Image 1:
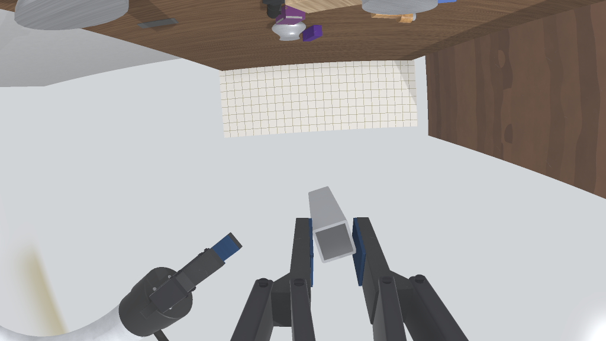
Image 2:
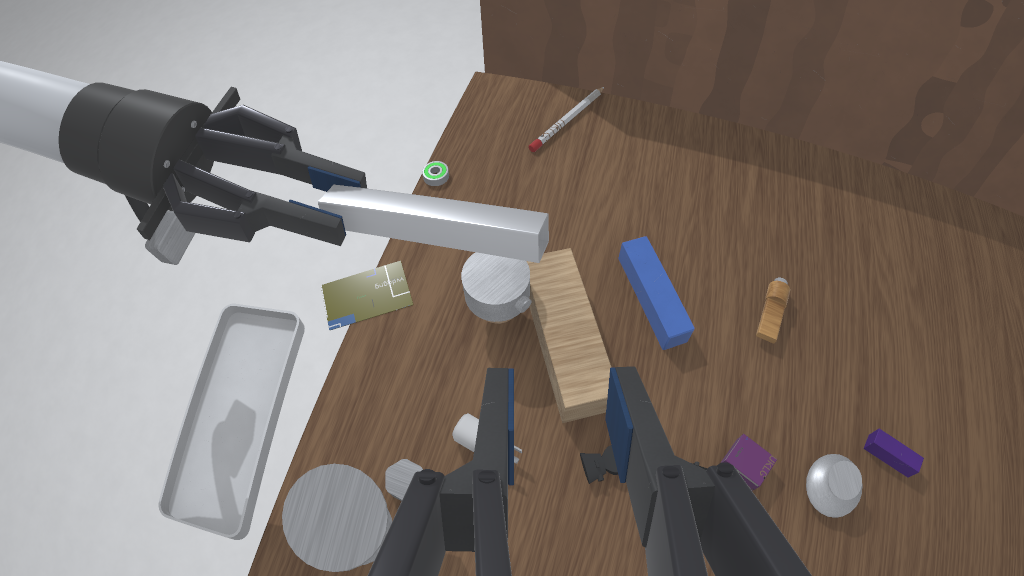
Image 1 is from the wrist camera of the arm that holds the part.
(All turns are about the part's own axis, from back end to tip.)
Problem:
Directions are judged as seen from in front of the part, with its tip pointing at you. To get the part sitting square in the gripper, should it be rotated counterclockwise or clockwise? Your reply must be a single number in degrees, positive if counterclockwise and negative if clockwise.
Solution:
17.9
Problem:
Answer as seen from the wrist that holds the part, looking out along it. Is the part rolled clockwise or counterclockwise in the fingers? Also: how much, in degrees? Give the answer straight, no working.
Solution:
Counterclockwise, 17.9°
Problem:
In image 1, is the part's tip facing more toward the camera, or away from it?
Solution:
Away
